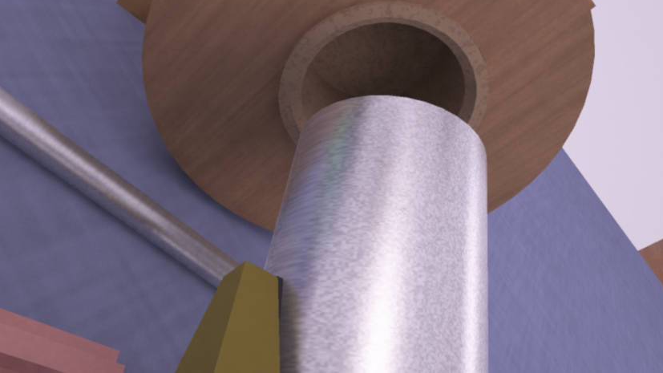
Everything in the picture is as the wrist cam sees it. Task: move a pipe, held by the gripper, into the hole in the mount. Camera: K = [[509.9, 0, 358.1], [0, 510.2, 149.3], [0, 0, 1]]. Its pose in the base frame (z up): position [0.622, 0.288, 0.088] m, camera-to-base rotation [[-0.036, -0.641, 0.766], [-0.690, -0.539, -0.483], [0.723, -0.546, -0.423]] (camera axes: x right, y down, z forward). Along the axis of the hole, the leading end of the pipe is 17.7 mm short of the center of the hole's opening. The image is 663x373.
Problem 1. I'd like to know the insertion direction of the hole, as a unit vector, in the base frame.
[1.00, 0.00, 0.00]

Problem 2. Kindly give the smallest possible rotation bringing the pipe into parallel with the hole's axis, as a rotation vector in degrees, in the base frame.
[0, 17, -3]

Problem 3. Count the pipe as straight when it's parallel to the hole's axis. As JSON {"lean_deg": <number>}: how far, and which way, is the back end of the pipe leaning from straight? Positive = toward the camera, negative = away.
{"lean_deg": -12}

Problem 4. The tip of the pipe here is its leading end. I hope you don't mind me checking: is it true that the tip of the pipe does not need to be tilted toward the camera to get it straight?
Yes

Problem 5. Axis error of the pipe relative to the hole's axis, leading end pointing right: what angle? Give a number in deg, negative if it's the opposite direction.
12

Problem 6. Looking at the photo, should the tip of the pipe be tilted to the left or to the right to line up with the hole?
To the left.
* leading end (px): (390, 159)
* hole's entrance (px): (383, 103)
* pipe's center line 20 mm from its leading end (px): (377, 261)
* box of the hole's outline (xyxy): [301, 28, 466, 164]
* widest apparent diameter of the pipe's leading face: 189 px
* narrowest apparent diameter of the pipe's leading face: 110 px
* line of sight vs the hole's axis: 35 degrees
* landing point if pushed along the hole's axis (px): (383, 103)
